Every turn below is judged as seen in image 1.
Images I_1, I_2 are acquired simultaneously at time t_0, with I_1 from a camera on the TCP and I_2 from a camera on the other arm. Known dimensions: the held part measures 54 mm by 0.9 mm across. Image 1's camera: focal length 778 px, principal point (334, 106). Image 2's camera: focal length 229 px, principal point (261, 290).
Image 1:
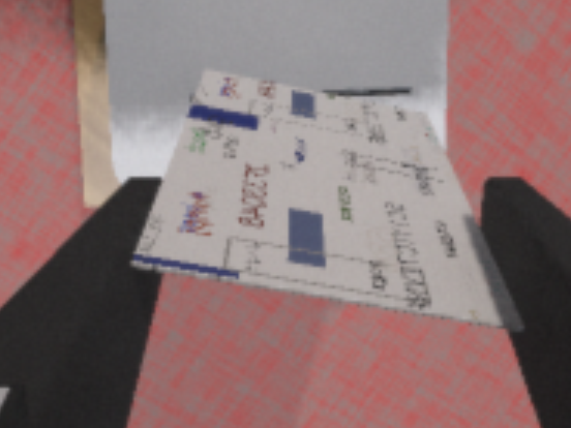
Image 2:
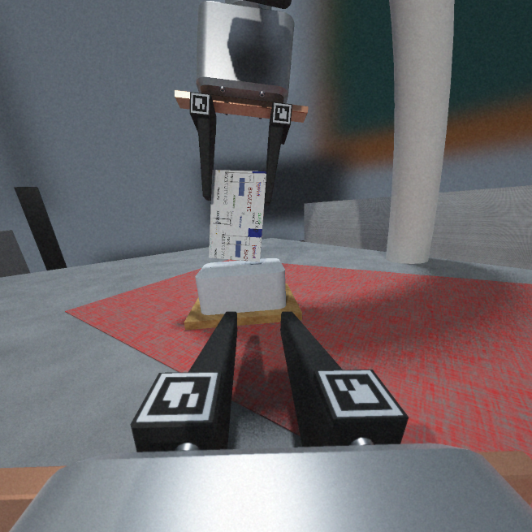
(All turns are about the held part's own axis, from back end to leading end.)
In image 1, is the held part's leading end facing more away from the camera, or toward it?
Away

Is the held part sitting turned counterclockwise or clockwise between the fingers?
Clockwise
